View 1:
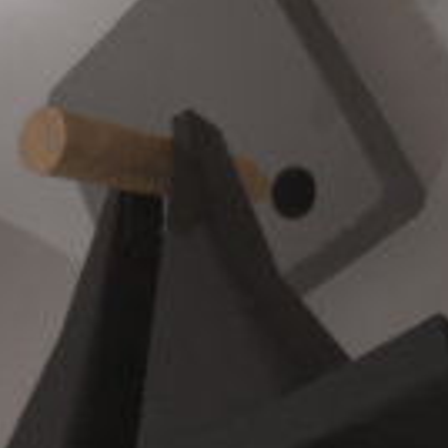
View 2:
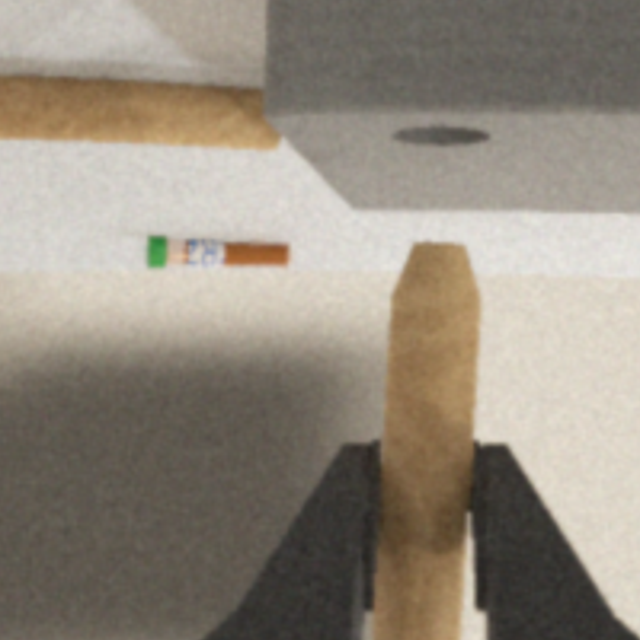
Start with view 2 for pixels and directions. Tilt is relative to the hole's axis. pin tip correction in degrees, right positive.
-3
